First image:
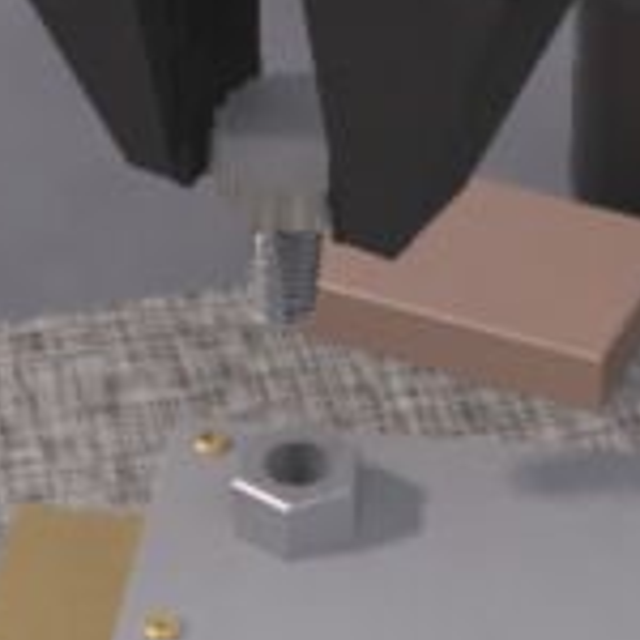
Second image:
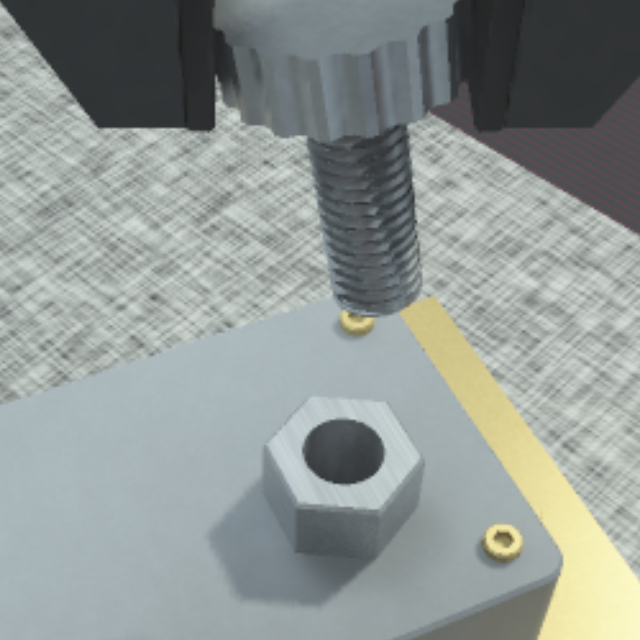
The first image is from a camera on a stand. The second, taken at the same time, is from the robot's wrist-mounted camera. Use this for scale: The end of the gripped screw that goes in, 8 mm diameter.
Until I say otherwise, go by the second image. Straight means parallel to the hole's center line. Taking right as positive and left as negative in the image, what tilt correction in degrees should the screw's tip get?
-9°

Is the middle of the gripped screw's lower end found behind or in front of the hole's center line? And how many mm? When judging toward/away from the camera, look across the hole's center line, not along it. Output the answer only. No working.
Behind, 0.4 mm
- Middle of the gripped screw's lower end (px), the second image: [377, 288]
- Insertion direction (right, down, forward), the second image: [0.00, 0.60, 0.80]
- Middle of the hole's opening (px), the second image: [343, 451]
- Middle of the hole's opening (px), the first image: [298, 463]

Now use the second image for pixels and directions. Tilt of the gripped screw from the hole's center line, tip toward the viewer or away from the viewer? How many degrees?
Toward, 4°

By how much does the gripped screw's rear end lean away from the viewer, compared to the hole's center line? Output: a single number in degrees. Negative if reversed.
4

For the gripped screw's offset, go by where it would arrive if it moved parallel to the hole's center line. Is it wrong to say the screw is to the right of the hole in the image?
No

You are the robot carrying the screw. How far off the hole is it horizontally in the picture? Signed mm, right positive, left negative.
+1.9 mm
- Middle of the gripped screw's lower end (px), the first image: [281, 305]
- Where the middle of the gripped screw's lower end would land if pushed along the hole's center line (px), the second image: [362, 449]
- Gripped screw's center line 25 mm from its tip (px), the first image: [297, 151]
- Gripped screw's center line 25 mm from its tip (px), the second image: [342, 23]
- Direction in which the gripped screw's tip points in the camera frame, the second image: [0.16, 0.66, 0.73]
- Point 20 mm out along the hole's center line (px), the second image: [353, 313]
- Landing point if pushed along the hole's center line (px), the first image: [283, 459]

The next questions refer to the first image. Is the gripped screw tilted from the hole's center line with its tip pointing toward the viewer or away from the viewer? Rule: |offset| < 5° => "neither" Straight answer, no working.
Away

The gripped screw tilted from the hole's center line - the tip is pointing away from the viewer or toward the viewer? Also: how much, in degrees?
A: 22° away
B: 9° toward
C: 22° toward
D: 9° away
D

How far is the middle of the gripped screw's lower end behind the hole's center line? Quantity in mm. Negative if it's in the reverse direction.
0.8

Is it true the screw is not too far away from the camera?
No
